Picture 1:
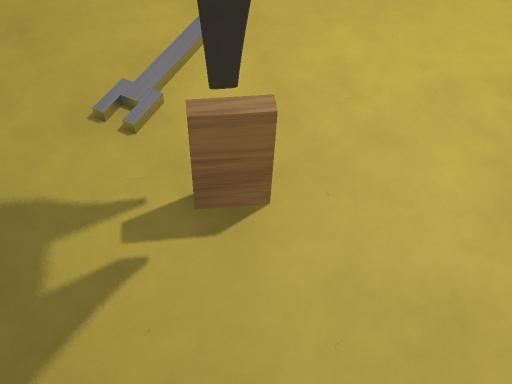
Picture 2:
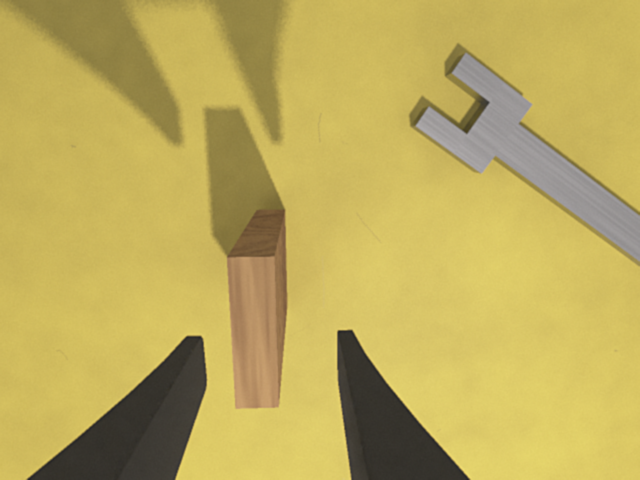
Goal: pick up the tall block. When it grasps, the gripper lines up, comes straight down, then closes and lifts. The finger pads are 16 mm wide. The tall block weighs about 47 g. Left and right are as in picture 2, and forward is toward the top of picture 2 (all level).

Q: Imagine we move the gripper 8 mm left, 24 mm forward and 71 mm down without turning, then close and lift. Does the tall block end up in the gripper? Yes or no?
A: Yes

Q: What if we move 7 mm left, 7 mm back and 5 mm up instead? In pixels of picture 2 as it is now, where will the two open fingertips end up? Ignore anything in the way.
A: (174, 393) and (311, 388)

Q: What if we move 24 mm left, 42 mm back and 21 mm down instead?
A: (157, 441) and (262, 436)
